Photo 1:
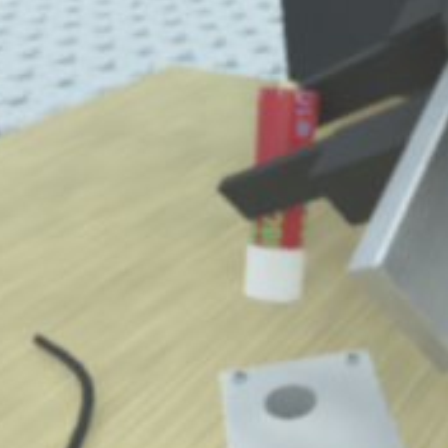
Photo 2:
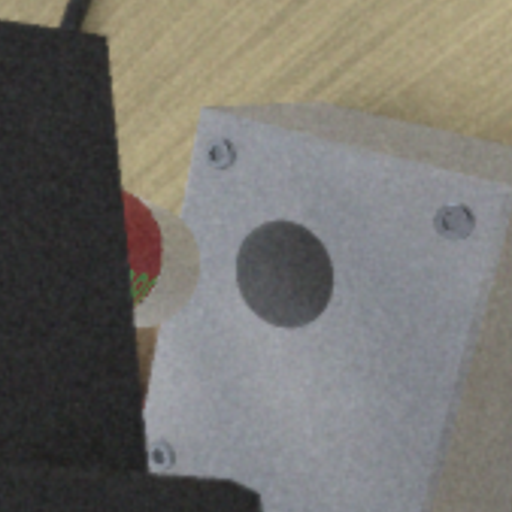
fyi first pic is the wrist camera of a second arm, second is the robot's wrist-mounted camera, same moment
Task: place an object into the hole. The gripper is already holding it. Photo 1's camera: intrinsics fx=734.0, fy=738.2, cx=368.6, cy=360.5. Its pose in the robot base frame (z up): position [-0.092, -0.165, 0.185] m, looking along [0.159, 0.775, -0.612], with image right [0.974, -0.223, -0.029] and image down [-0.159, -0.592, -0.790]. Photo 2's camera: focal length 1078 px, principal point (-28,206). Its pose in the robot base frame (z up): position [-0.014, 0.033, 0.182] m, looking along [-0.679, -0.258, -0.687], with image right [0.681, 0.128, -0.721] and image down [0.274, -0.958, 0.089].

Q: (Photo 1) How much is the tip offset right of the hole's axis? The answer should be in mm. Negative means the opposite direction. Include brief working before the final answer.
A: Tip at (272,295), hole at (290,401)
Gap along the axis ≈ 31.7 mm
Pushed straight in, it lands at (284,390)
Its miss has a component of 4.4 px left
Scale that way ≈ 3.58 px/mm
Offset = 4.4 / 3.58 = 1.2 mm
Final answer: -1.2

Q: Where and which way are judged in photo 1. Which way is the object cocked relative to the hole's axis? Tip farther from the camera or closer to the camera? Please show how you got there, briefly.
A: If it were straight, the object would be seen about 58° from end-on
It's seen about 77° from end-on
Its back end leans 77 - 58 = 19° farther from the camera, so its tip points closer to the camera
Final answer: Closer

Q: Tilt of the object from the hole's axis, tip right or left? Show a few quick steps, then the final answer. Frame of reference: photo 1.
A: Tip at (272,295)
50 mm back along its center line: (288,89)
If it were straight, that would be at (247,98)
The difference has a component of 44.3 px right
At about 4.44 px/mm, that's 44.3 / 4.44 = 10.0 mm
Its back end leans asin(10.0 / 50) = 12° that way, so its tip points left
Final answer: Left

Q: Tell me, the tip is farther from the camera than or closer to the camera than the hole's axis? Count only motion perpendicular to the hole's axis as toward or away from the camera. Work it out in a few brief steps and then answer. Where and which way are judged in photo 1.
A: Photo 1: tip at (272,295), hole at (290,401)
Photo 2: tip at (141,265), hole at (283,274)
Let g be the gap along the axis, d the offset away from photo 1's camera, and s the offset to the right in photo 1
s ≈ -1.2 mm
In photo 1 it looks 27.4 mm out along the axis: 0.76 g + 0.65 d = 27.4
In photo 2 it looks 14.9 mm out along the axis: 0.52 g - 0.48 d - 0.7 s = 14.9
Solving: g = 31.7 mm, d = 5.1 mm
Final answer: Farther
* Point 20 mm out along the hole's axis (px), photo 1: (283,343)
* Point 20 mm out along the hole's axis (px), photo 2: (198,295)
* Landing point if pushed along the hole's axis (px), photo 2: (284,236)
